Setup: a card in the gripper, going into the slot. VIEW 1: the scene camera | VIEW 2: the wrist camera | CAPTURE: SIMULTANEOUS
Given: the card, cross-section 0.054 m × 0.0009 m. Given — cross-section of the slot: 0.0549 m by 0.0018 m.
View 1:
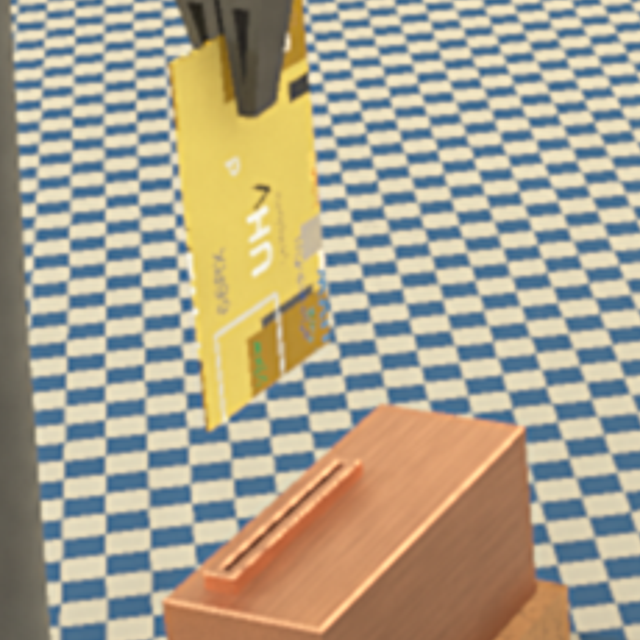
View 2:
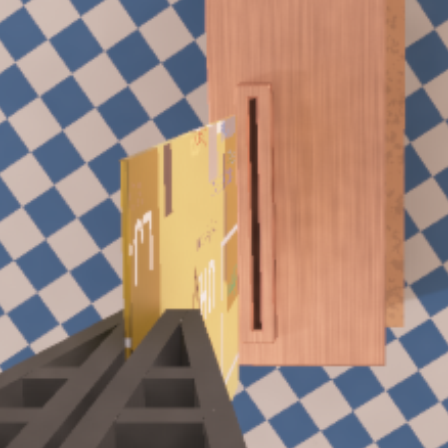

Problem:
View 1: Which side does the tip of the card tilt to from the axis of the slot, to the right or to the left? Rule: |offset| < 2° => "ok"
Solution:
ok
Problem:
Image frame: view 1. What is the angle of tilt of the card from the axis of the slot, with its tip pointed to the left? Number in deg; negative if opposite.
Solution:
1
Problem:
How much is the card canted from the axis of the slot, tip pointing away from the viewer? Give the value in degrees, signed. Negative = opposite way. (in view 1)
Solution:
-2
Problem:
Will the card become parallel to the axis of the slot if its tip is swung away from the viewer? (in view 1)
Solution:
yes
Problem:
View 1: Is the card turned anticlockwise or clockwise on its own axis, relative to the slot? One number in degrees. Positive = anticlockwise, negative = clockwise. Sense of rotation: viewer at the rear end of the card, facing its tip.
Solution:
0
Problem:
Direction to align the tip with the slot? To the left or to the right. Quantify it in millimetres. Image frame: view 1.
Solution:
0 mm
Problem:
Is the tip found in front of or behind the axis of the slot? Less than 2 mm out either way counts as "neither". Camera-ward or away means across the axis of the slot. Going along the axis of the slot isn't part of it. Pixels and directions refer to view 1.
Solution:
neither
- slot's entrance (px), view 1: [285, 512]
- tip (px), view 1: [270, 385]
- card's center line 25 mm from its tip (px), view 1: [261, 285]
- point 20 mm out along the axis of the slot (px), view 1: [276, 438]
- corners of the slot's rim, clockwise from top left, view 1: [222, 566], [337, 461], [343, 462], [229, 567]
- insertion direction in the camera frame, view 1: [0.03, 0.89, 0.45]
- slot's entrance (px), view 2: [254, 217]
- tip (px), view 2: [235, 251]
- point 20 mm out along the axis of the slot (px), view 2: [243, 236]
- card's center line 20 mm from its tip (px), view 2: [219, 273]
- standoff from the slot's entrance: 34 mm
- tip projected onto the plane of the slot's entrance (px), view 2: [255, 217]
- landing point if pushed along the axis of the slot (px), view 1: [285, 513]
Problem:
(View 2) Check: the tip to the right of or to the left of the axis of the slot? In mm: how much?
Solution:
0 mm
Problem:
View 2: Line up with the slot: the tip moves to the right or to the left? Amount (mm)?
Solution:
0 mm
